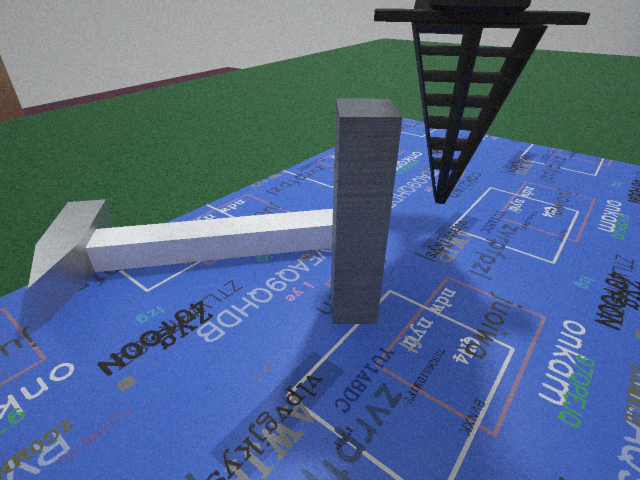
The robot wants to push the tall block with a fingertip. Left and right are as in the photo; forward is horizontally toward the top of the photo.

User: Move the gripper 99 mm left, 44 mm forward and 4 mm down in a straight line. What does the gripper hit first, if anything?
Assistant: Nothing
